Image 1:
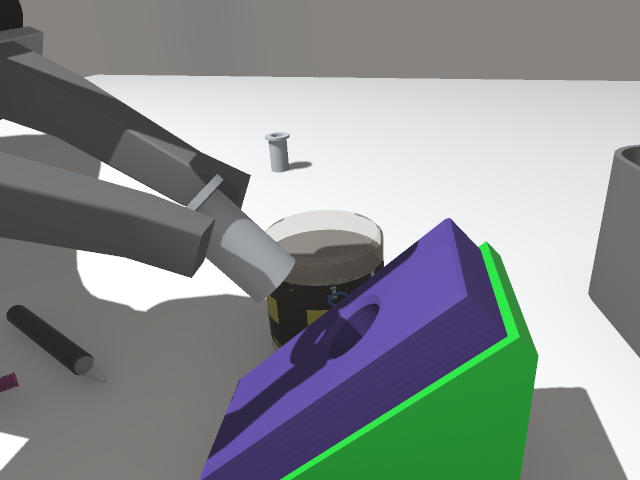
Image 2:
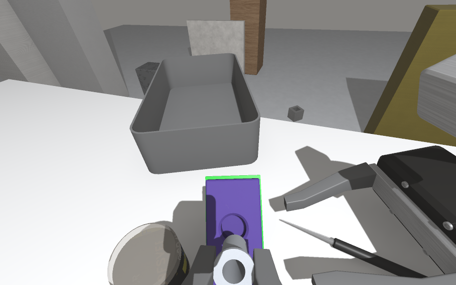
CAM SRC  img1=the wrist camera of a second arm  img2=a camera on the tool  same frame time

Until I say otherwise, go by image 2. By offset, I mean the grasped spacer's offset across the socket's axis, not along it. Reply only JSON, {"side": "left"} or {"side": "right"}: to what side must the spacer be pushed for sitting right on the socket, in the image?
{"side": "left"}
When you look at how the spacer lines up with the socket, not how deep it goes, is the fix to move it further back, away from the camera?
No
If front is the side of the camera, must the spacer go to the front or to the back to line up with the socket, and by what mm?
To the front, 3.9 mm.
